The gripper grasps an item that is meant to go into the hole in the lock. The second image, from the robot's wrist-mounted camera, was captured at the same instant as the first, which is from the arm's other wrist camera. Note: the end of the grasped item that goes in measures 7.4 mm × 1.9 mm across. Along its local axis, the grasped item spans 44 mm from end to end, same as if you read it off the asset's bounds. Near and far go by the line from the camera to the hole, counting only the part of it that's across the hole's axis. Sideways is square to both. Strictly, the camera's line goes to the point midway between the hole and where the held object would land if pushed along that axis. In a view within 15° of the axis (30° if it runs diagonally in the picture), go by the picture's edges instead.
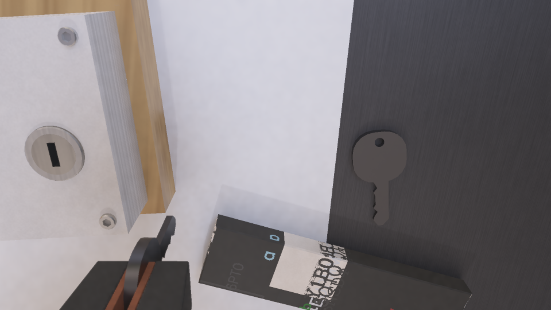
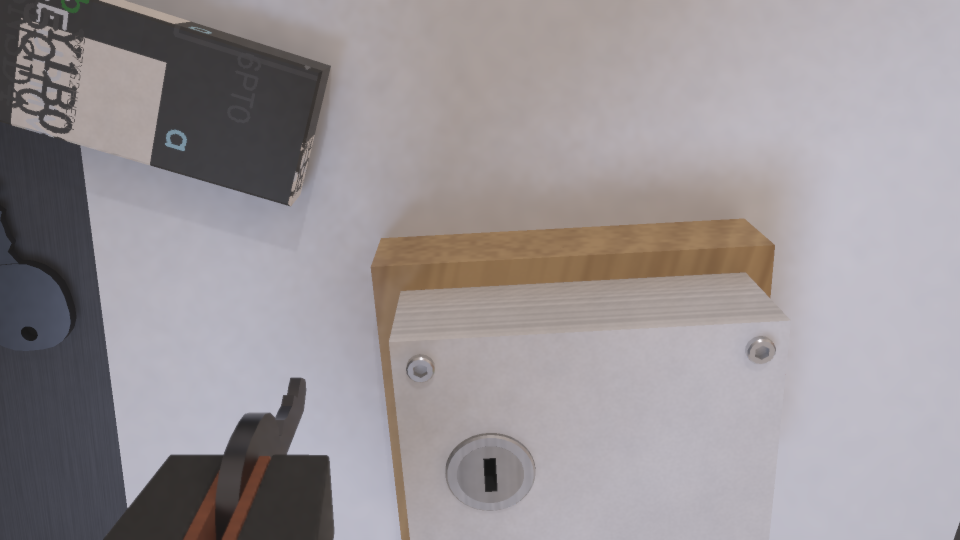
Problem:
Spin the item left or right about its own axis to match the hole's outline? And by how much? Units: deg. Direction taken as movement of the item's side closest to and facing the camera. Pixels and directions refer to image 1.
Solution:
4° left
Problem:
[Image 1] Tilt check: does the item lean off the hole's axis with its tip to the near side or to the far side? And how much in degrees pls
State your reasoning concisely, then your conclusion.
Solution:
If it were straight, the item would be seen about 32° from end-on
It's seen about 32° from end-on
Its rear end leans 32 - 32 = 0°
=> 0°
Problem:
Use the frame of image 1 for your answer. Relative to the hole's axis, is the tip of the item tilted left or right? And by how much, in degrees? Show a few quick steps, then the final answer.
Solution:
Tip at (172, 221)
20 mm back along its center line: (157, 256)
If it were straight, that would be at (157, 256)
The difference has a component of 0.0 px right
At about 3.57 px/mm, that's 0.0 / 3.57 = 0.0 mm
Its rear end leans asin(0.0 / 20) = 0° that way
=> 0°
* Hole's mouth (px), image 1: (53, 154)
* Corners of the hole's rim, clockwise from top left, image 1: (46, 142), (54, 142), (60, 166), (52, 166)
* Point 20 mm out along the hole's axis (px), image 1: (18, 181)
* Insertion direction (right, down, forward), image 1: [-0.02, -0.35, 0.94]
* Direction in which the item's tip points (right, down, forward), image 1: [-0.02, -0.35, 0.94]
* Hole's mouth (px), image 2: (490, 475)
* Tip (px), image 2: (300, 384)
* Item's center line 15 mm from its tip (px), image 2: (281, 429)
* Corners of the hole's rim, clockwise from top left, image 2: (483, 458), (495, 457), (497, 491), (485, 491)
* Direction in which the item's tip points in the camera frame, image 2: [-0.02, -0.35, 0.94]
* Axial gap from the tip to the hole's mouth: 2.5 mm
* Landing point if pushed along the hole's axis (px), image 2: (303, 377)
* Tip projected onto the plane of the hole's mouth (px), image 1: (174, 217)
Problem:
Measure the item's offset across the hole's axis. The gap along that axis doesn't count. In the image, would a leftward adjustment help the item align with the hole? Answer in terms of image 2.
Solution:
No
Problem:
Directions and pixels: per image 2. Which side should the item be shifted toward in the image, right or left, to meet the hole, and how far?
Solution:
Right, 38.4 mm
